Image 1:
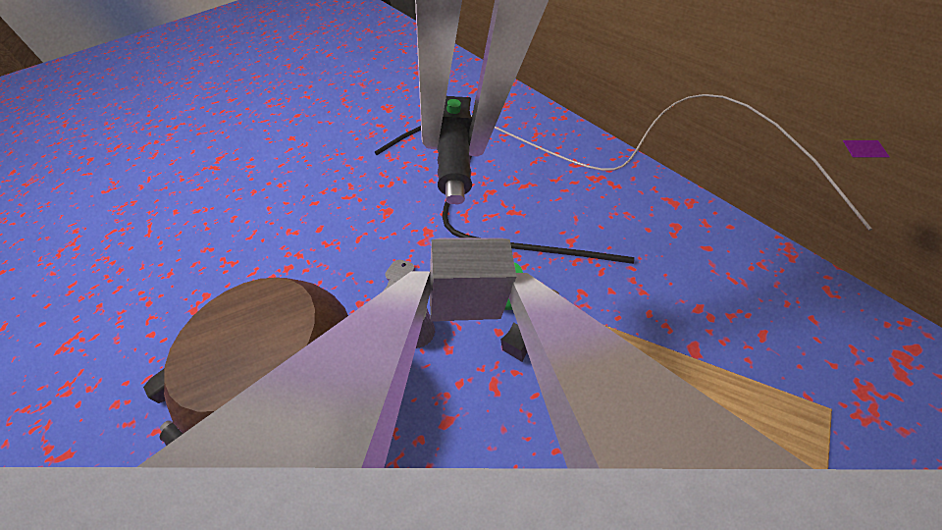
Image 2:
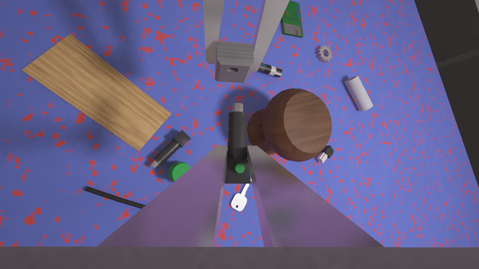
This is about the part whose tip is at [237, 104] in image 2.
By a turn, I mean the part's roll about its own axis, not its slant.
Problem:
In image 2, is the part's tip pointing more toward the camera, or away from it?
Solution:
away
